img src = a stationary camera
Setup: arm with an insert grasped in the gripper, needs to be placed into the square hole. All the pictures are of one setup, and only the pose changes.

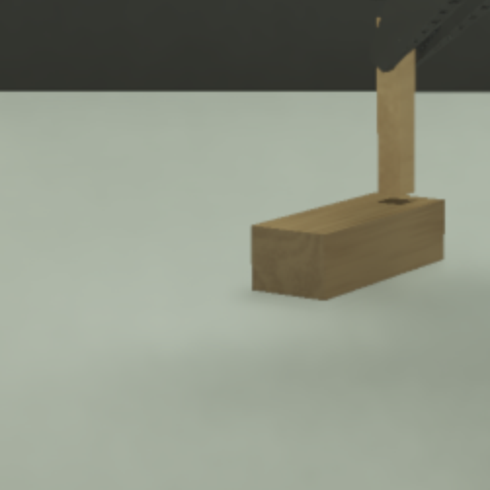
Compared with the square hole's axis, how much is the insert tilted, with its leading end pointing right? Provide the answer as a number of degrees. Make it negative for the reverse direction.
0
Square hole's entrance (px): (396, 201)
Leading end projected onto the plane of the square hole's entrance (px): (396, 201)
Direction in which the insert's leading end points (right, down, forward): [-0.02, 0.98, 0.19]

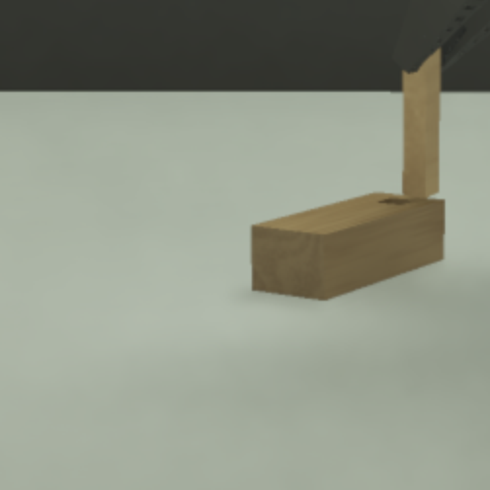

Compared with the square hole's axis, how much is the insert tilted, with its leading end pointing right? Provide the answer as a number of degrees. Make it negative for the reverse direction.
0
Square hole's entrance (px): (396, 201)
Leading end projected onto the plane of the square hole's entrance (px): (420, 198)
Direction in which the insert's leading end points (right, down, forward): [-0.04, 0.96, 0.28]

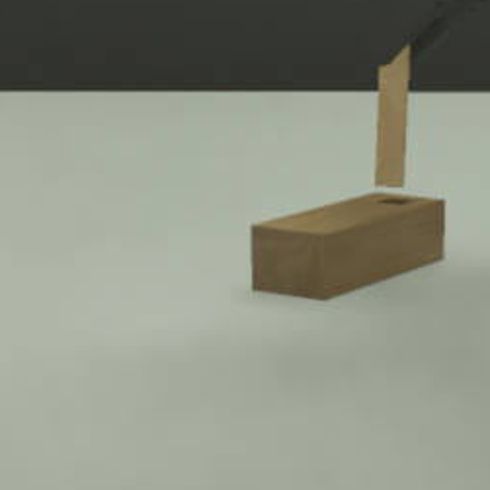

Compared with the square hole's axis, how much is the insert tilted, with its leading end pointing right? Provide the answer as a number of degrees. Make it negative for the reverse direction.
-2
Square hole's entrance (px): (396, 201)
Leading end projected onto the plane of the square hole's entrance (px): (389, 200)
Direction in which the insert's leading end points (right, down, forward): [-0.04, 1.00, -0.01]

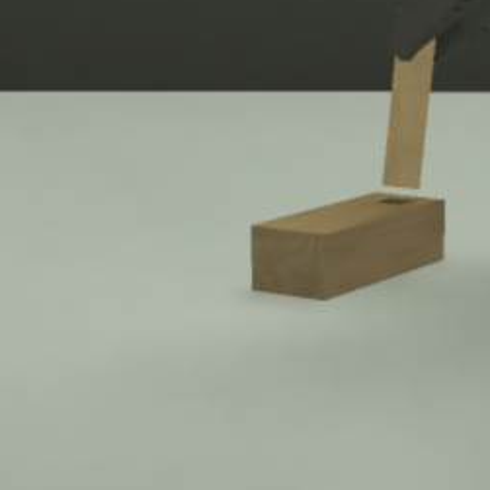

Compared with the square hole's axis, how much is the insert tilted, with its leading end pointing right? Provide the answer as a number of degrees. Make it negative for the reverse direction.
-6
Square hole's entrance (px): (396, 201)
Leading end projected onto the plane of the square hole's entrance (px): (400, 201)
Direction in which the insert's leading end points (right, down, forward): [-0.11, 0.99, 0.01]

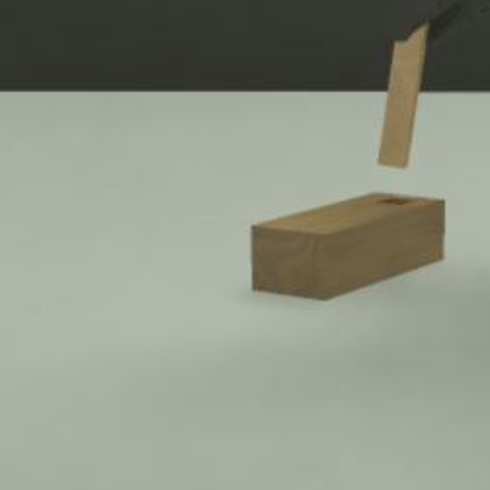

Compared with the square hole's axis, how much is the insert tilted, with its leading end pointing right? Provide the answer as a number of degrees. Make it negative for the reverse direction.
-8
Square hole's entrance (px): (396, 201)
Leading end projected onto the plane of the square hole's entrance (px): (392, 199)
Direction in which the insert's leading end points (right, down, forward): [-0.16, 0.98, 0.12]

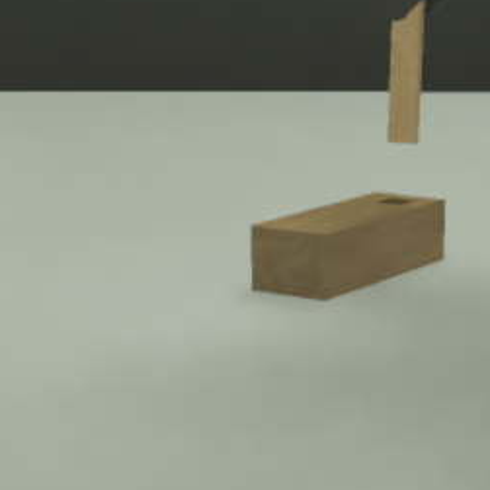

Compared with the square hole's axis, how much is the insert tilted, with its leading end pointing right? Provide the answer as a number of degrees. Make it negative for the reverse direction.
-2
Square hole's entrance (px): (396, 201)
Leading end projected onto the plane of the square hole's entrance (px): (403, 202)
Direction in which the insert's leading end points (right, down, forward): [-0.05, 0.99, 0.09]

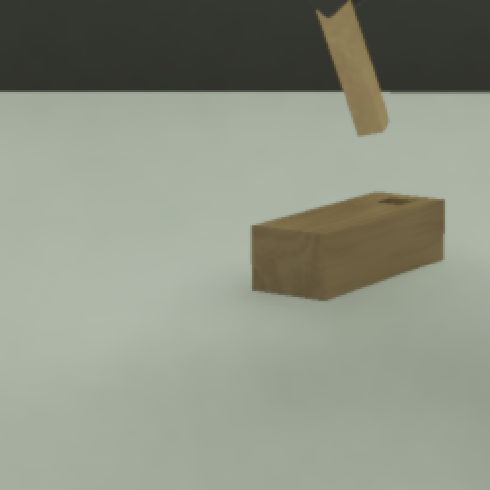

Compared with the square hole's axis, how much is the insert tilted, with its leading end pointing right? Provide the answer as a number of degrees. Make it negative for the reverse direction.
17
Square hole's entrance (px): (396, 201)
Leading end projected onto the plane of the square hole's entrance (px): (374, 198)
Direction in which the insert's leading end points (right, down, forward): [0.25, 0.88, 0.40]

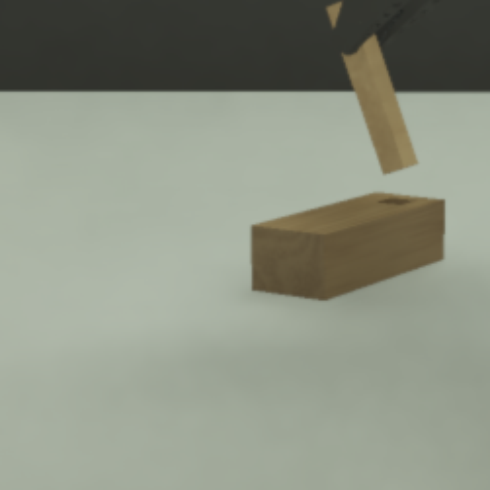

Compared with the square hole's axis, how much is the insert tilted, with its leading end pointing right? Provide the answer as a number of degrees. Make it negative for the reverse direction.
19
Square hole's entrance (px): (396, 201)
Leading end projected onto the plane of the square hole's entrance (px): (401, 201)
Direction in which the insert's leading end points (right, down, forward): [0.32, 0.95, 0.04]
